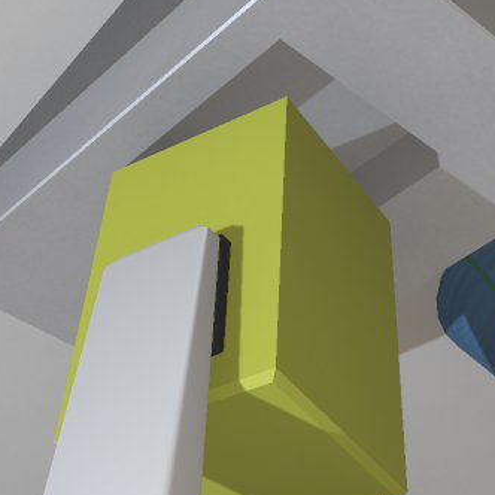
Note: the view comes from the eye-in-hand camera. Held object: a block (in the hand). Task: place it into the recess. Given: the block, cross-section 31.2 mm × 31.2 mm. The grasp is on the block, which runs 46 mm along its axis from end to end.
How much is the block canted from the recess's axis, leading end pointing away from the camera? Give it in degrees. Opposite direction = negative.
0
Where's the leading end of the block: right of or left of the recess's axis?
Left
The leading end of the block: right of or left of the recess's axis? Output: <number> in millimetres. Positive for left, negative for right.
4.9
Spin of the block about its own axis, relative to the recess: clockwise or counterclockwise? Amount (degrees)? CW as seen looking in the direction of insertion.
Clockwise, 15 degrees
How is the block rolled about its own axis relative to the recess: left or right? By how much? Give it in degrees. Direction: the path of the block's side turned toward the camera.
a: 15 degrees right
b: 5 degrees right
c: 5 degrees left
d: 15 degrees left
a
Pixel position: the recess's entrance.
(286,163)
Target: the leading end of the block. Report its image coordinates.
(254,193)
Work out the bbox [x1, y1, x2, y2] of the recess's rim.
[124, 38, 448, 266]
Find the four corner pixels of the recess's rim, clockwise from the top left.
(124,166), (280,38), (448,160), (291,266)
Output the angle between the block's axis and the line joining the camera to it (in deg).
48 degrees
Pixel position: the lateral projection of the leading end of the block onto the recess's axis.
(285,194)
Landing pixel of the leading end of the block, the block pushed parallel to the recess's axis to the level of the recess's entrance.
(255,161)
